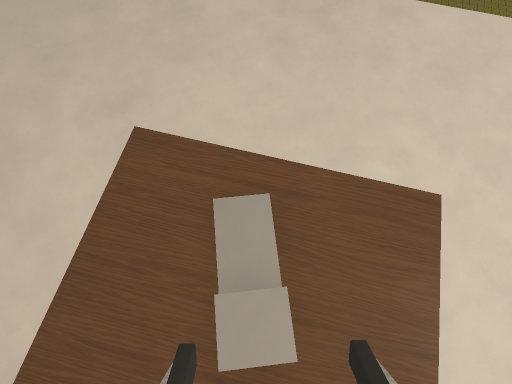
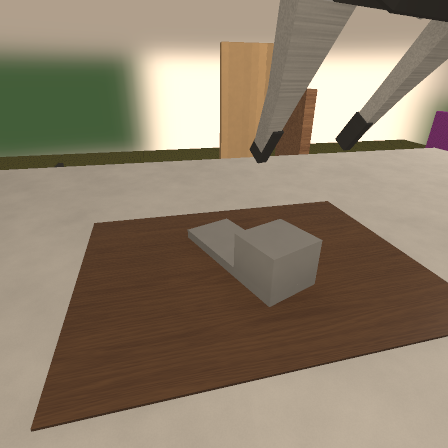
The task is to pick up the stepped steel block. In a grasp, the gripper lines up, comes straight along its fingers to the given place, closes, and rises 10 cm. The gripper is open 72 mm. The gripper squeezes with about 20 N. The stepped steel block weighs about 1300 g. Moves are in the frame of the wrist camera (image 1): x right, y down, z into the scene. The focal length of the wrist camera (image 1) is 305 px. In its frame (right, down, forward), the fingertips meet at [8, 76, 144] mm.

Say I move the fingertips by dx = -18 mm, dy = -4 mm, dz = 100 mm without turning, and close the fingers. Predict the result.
It's held firmly, and lifts cleanly.

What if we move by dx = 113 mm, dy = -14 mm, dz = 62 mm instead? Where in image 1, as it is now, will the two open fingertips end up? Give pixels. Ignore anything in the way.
[382, 285] and [488, 283]

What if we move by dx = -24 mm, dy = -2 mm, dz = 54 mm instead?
[175, 306] and [286, 304]

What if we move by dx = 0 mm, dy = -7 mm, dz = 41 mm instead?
[209, 307] and [328, 305]

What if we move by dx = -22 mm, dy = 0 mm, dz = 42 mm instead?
[173, 318] and [292, 315]

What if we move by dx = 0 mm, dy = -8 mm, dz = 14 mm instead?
[201, 323] and [340, 321]

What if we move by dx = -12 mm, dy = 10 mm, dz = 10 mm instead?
[176, 364] and [319, 360]

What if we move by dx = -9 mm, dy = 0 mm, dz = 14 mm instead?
[184, 340] and [323, 337]

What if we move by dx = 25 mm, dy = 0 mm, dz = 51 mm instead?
[251, 311] and [364, 309]
